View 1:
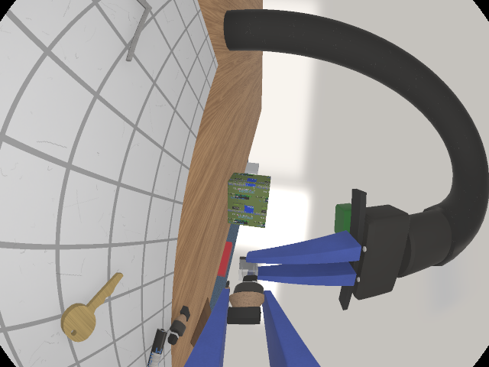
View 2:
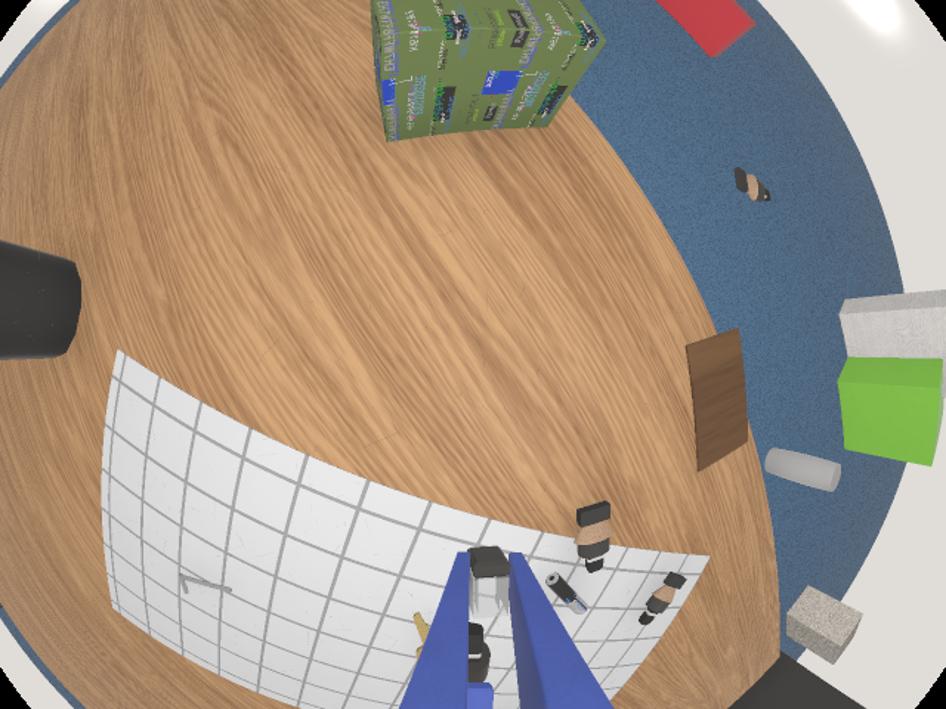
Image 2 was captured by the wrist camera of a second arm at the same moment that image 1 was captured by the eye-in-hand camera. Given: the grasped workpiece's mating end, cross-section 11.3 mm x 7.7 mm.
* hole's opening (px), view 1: (248, 275)
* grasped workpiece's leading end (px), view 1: (251, 277)
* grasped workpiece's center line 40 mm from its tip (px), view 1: (244, 310)
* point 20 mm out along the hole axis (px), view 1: (248, 290)
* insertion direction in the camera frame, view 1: [0.00, -0.14, 0.99]
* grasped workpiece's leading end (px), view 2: (474, 629)
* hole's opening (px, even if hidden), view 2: (486, 606)
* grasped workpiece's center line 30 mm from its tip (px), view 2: (469, 673)
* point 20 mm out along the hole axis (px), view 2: (485, 644)
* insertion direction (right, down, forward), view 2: [0.01, -0.99, 0.15]
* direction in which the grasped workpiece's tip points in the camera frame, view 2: [0.06, -1.00, 0.01]
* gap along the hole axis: 9.7 mm
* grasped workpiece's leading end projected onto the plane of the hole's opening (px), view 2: (474, 609)
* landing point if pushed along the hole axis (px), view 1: (250, 271)
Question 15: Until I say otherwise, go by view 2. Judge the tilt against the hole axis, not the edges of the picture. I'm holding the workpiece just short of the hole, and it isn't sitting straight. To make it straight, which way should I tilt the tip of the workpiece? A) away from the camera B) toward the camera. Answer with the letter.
A
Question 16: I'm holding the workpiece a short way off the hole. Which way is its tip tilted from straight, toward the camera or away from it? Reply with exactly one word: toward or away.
toward
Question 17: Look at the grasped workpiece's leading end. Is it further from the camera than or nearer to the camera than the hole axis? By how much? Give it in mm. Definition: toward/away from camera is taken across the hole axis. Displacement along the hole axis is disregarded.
nearer, 2.9 mm
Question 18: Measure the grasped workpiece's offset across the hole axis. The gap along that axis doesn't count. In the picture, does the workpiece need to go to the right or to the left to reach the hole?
It needs to go to the right.
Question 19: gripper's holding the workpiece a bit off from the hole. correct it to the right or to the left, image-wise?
to the right
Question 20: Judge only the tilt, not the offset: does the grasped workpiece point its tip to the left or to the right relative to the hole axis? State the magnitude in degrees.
right, 3 deg
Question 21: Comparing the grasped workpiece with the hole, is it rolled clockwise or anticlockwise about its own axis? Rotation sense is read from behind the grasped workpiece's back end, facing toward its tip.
anticlockwise
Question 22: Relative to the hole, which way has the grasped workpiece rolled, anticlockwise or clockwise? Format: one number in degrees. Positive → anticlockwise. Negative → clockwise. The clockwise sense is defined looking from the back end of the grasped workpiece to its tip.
+13
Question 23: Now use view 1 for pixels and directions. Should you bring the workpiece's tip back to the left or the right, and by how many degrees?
The left, 8°
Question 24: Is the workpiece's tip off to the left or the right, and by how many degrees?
The right, 8°
